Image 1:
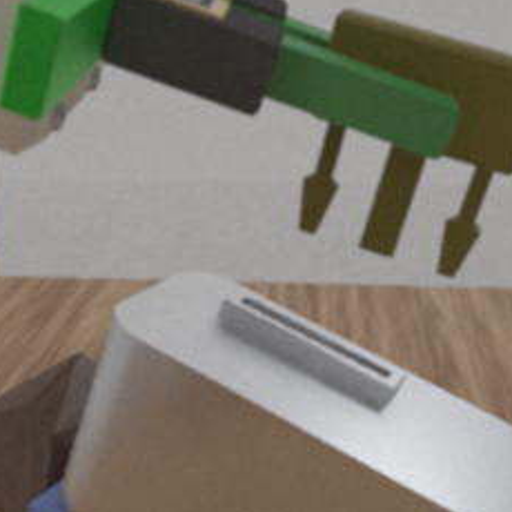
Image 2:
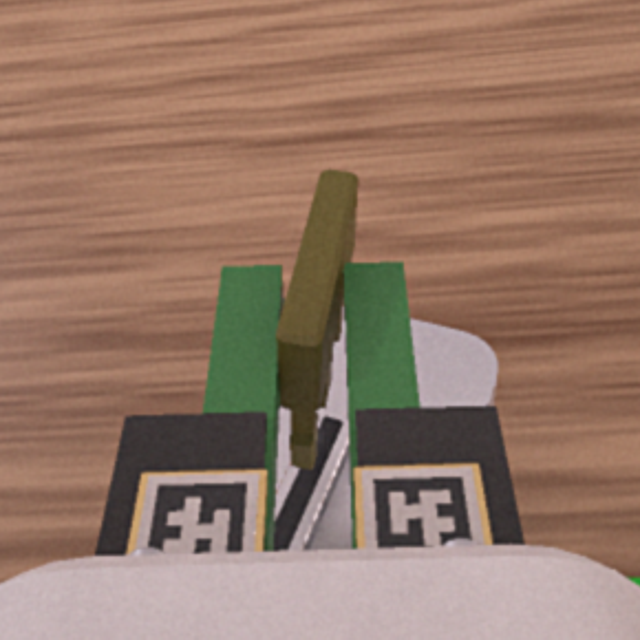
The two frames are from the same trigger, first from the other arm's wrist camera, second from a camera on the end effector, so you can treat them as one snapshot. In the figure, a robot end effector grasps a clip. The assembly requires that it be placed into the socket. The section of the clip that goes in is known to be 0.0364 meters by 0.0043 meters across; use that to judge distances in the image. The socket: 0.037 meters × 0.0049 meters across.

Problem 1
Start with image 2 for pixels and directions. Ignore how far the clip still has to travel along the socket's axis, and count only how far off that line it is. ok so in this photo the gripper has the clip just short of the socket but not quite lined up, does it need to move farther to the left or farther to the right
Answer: farther to the left
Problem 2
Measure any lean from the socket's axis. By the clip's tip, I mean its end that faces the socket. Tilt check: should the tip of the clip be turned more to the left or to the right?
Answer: right
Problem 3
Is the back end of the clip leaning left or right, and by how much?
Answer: Right, 2°
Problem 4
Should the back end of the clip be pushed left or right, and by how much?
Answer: Left, 2°
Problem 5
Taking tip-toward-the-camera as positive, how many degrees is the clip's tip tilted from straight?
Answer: -6 degrees
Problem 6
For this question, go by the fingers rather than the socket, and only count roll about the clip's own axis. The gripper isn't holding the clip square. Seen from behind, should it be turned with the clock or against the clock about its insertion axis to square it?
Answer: It should be turned against the clock.
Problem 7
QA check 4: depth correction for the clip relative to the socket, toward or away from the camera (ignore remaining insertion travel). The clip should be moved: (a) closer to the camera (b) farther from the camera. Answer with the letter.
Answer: a
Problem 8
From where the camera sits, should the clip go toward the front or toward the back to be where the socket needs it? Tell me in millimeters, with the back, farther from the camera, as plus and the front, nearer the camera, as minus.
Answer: -4 mm
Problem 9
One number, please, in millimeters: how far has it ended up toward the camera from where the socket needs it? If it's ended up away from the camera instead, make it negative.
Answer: -4 mm
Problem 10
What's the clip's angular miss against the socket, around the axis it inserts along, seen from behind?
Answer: 11 degrees counterclockwise
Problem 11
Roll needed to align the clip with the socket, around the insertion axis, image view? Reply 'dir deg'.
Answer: cw 11
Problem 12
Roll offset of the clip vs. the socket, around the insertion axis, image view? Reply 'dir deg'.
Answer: ccw 11
